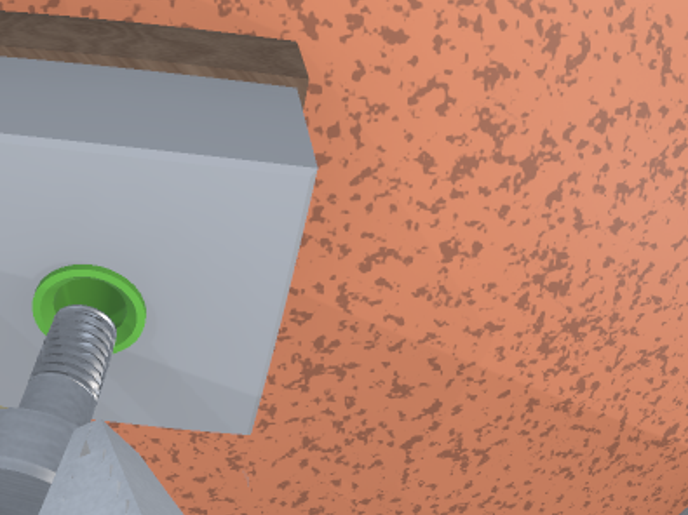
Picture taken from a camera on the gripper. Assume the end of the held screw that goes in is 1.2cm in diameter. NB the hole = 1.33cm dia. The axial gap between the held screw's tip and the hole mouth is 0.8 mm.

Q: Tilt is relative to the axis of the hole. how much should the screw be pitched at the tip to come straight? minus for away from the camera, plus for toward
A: -5°
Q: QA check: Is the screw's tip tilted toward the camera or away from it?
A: The tip is tilted 5° toward the camera.
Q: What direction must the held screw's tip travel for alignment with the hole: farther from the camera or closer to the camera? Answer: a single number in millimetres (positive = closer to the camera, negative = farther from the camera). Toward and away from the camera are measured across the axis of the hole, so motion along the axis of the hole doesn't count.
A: 2.2
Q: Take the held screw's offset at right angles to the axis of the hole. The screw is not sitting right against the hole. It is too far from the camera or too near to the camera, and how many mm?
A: Too far from the camera, by 2.2 mm.
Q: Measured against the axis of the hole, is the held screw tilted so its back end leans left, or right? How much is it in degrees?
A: left, 5°
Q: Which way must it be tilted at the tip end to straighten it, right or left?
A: left
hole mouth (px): (88, 314)
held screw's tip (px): (85, 326)
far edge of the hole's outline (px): (82, 340)
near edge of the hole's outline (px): (94, 286)
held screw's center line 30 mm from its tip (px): (37, 465)
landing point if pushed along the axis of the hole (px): (86, 323)
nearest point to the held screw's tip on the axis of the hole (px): (87, 317)
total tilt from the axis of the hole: 7°
